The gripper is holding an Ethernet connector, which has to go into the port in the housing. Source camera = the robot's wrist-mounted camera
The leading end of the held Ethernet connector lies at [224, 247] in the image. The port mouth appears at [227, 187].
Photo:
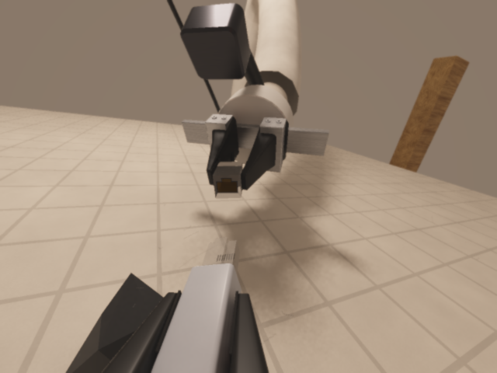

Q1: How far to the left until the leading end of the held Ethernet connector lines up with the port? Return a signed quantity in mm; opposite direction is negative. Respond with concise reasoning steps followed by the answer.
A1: Tip at [224, 247], port at [227, 187]
Gap along the axis ≈ 46.1 mm
Pushed straight in, it lands at [235, 193]
Its miss has a component of 9.8 px to the right
Scale that way ≈ 1.63 px/mm
Offset = 9.8 / 1.63 = 6.0 mm
So: 6.0
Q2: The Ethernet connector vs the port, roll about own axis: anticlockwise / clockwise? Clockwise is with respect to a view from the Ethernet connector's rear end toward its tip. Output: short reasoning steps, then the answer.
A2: Across its tip, its midline runs from [211, 248] to [238, 245]
Matched to the port, that would run from [211, 247] to [238, 247]
So it's rolled about 9° anticlockwise
So: anticlockwise
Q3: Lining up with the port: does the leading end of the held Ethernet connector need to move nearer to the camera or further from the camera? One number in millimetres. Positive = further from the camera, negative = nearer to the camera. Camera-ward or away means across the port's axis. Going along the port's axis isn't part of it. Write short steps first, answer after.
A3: Tip at [224, 247], port at [227, 187]
Gap along the axis ≈ 46.1 mm
Pushed straight in, it lands at [235, 193]
Its miss has a component of 4.5 px further from the camera
Scale that way ≈ 1.43 px/mm
Offset = 4.5 / 1.43 = 3.1 mm
So: -3.1
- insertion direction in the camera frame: [0.04, -0.45, 0.89]
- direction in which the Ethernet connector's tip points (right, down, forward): [0.07, -0.45, 0.89]
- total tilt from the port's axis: 2°
